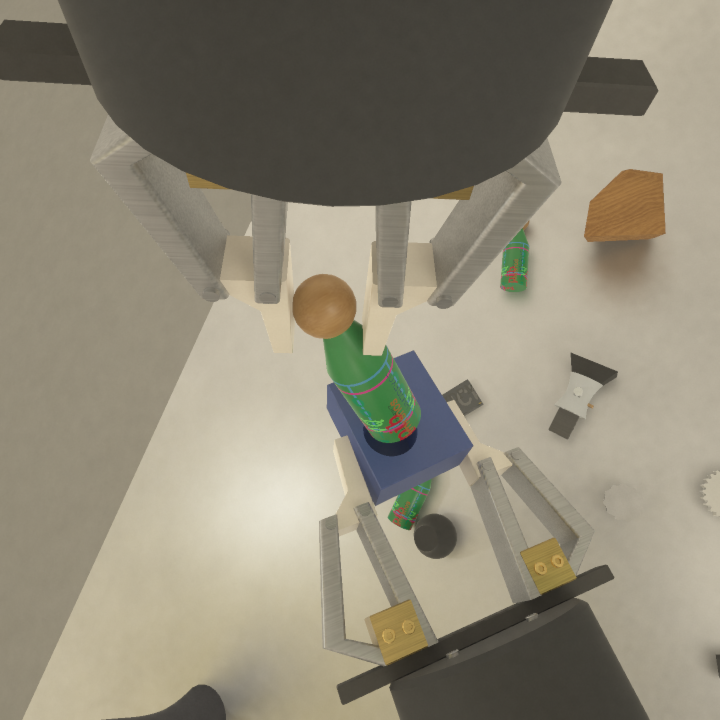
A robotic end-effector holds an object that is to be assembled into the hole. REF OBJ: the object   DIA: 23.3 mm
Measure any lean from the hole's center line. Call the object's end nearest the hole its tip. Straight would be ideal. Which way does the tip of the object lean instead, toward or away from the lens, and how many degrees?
Toward the lens, 3°
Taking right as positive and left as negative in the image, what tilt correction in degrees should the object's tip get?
-29°
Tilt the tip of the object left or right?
Left
